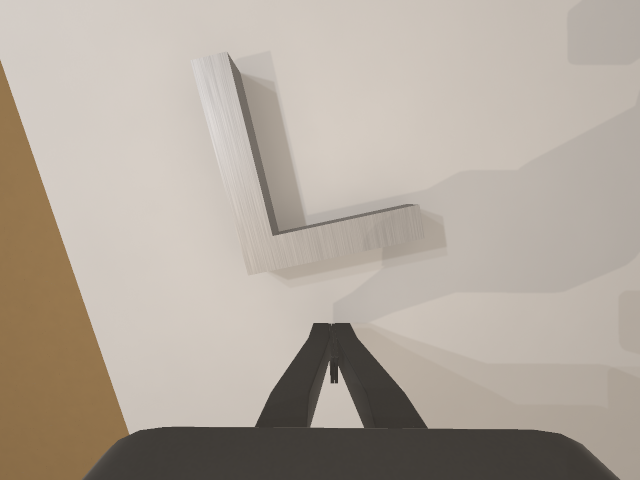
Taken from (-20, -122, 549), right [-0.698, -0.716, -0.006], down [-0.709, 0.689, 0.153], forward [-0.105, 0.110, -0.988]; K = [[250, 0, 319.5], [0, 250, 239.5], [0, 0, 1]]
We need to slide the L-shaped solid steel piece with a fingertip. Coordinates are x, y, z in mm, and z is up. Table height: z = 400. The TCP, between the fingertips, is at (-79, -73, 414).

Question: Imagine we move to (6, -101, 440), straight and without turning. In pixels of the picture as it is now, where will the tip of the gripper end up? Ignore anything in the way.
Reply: (243, 191)

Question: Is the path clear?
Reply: Yes

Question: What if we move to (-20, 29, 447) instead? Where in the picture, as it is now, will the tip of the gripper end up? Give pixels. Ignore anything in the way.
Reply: (90, 428)

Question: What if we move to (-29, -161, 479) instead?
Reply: (455, 119)

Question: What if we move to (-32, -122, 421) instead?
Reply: (338, 218)

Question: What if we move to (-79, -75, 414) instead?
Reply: (333, 332)
